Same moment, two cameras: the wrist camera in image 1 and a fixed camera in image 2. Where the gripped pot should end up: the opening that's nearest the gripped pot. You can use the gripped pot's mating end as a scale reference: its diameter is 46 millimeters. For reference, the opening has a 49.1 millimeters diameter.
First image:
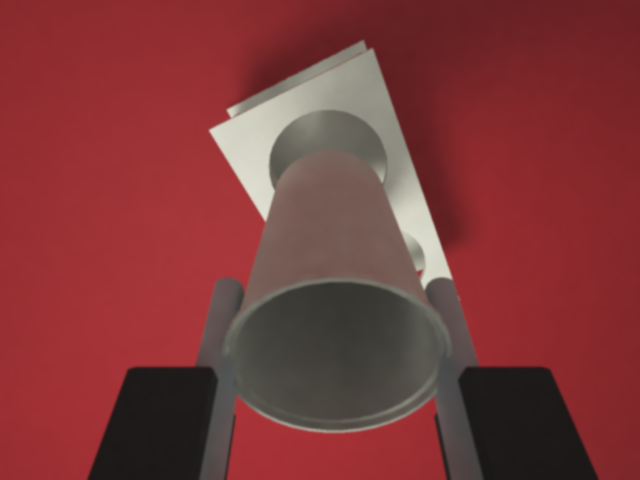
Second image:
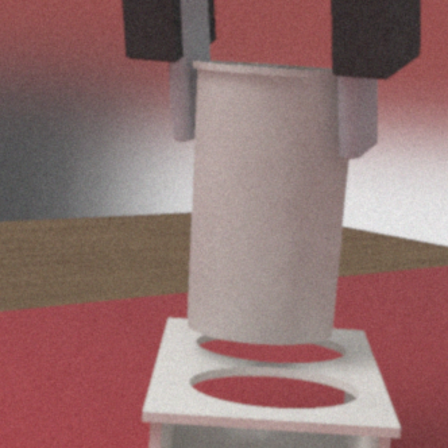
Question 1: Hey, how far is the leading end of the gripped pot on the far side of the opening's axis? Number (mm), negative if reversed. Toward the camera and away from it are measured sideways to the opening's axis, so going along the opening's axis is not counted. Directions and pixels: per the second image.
-10.9
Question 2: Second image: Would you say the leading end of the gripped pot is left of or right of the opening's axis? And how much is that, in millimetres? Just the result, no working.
left, 4.1 mm
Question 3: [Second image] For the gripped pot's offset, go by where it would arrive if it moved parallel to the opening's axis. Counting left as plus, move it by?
-4.1 mm
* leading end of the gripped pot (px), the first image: (329, 204)
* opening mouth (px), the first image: (327, 170)
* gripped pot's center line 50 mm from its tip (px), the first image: (332, 279)
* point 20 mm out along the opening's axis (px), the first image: (328, 191)
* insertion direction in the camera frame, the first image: [0.00, -0.54, 0.84]
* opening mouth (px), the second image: (271, 345)
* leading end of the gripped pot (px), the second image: (259, 328)
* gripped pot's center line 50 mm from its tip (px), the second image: (270, 171)
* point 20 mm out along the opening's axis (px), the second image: (275, 285)
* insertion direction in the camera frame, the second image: [-0.07, 0.98, 0.19]
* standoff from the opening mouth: 7.5 mm
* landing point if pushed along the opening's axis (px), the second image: (258, 351)
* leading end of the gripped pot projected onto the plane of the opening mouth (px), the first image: (328, 196)
